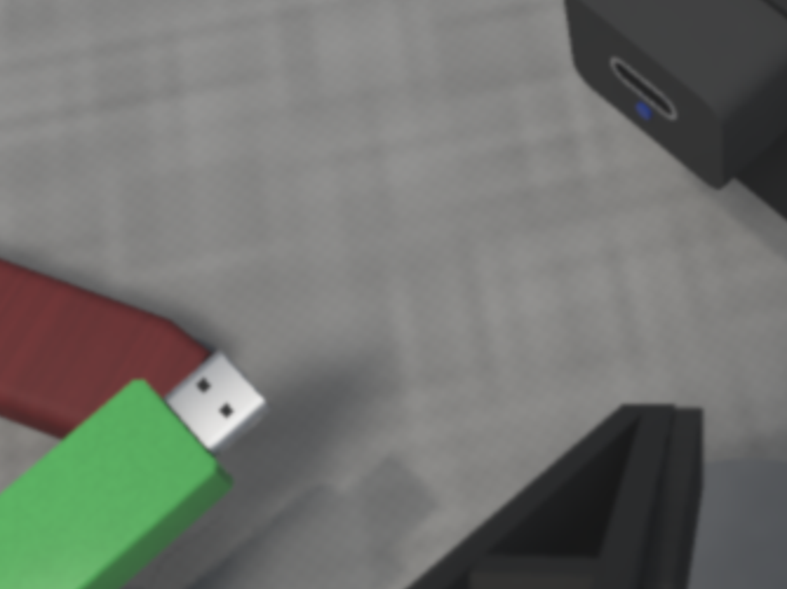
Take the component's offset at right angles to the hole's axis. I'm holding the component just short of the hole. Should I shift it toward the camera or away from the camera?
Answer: I should shift it toward the camera.

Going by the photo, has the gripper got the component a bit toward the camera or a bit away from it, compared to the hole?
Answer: A bit away from the camera, 6 mm.

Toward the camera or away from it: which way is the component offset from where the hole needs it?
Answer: Away

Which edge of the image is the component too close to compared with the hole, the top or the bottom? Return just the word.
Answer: top

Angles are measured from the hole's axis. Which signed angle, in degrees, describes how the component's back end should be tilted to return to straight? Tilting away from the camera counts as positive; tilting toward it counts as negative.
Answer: -6°

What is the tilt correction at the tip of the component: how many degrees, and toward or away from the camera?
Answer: 6° away from the camera

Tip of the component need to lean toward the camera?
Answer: No
